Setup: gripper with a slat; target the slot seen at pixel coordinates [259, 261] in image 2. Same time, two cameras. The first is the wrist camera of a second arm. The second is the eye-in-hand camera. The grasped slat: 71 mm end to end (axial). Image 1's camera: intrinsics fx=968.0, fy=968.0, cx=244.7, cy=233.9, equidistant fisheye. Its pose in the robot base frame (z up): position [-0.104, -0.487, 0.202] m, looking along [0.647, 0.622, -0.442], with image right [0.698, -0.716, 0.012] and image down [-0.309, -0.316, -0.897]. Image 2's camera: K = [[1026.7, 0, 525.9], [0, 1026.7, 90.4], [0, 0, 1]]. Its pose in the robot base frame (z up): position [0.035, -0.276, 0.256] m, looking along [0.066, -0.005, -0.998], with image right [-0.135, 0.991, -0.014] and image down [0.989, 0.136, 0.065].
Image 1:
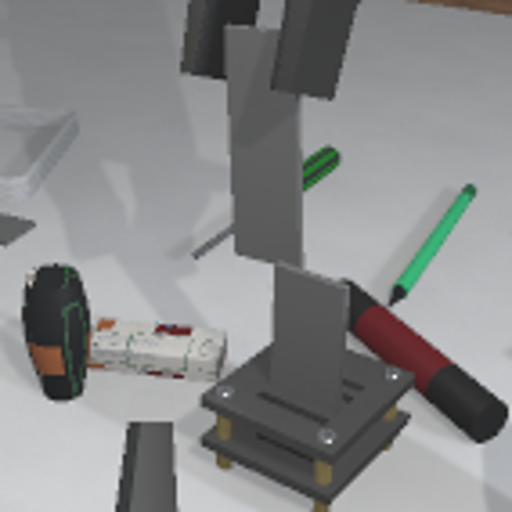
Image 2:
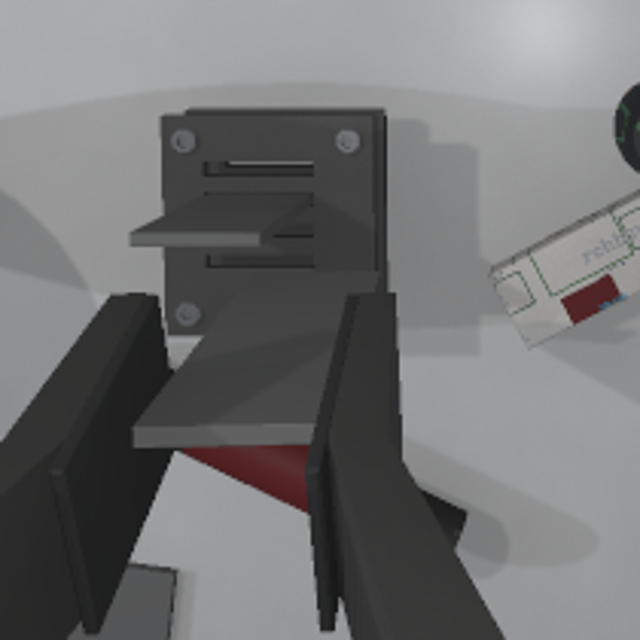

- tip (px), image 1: (268, 261)
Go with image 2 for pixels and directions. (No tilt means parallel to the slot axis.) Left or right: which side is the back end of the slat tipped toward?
Right
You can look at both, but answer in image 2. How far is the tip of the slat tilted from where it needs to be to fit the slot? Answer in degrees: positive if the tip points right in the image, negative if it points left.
-4°
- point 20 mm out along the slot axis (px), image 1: (333, 322)
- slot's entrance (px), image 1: (329, 376)
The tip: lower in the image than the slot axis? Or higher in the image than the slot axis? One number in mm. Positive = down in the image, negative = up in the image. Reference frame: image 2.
-5.2
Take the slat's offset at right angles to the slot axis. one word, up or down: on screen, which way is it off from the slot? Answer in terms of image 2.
up
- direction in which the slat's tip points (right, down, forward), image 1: [0.04, 0.92, 0.39]
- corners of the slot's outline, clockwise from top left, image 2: (205, 253), (314, 254), (314, 268), (205, 268)
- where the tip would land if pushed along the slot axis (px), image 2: (352, 238)
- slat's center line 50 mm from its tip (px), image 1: (263, 101)
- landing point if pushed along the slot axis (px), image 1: (265, 361)
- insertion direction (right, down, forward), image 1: [-0.01, 0.90, 0.44]
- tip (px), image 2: (316, 278)
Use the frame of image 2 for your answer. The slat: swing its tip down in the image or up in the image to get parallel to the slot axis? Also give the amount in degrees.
down, 1 degree
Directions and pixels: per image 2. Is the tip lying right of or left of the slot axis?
right
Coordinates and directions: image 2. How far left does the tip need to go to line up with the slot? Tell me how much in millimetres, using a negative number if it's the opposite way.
+20.9
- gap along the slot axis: 36.5 mm
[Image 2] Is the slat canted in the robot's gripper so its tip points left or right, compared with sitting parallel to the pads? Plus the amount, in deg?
left, 2 degrees
